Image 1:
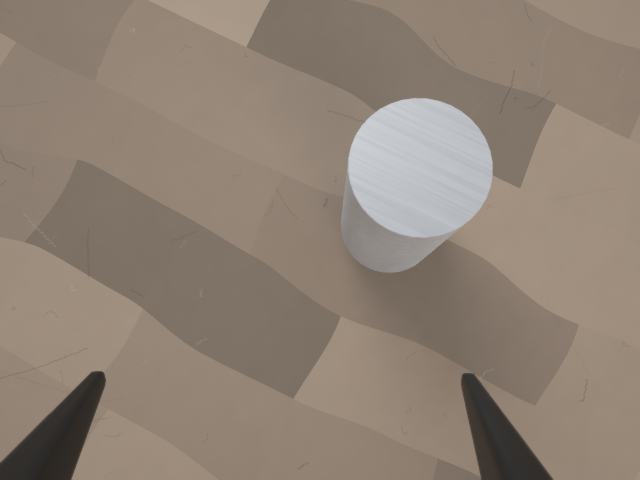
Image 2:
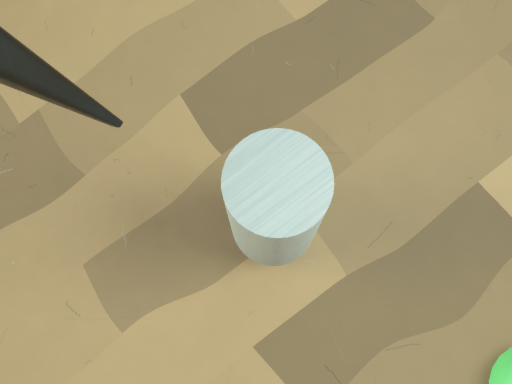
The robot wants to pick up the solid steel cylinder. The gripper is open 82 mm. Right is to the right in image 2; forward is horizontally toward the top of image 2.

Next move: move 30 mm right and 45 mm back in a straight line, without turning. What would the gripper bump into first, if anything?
Nothing
